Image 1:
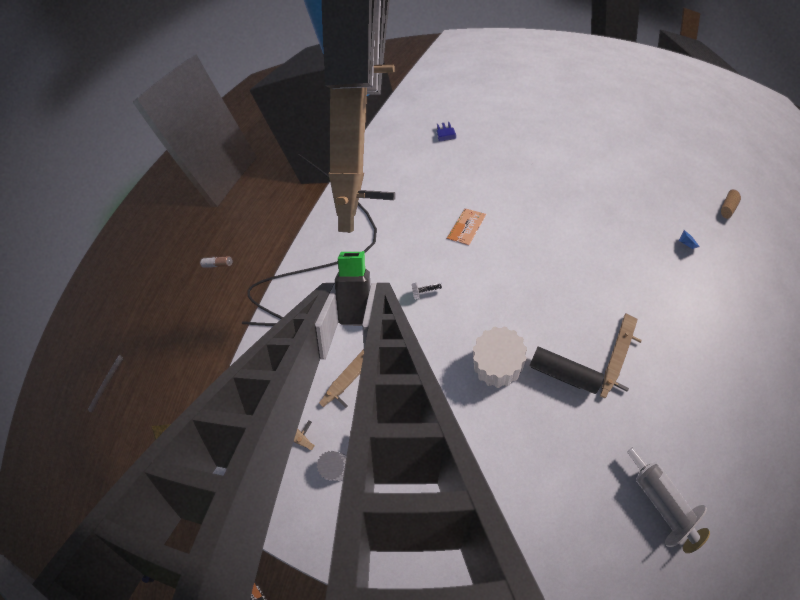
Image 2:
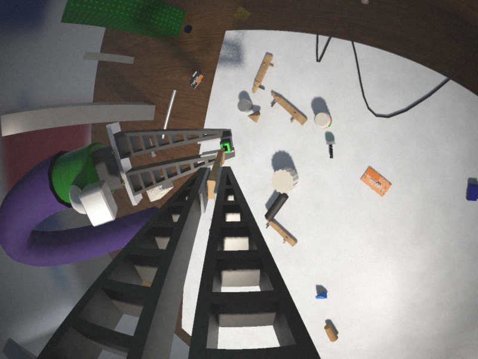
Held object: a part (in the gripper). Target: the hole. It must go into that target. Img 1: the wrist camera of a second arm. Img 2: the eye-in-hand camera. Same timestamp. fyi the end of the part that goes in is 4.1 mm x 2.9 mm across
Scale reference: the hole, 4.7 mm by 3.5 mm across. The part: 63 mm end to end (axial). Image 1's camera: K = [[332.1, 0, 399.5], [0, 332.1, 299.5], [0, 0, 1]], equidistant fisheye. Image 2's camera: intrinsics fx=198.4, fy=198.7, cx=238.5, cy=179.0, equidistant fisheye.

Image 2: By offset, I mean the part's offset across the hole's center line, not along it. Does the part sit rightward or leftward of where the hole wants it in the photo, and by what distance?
Leftward, 1.6 mm
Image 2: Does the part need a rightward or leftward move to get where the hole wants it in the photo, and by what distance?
Rightward, 1.6 mm
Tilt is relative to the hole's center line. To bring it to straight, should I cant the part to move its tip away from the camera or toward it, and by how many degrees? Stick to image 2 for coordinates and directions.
Tip away from the camera, 2°
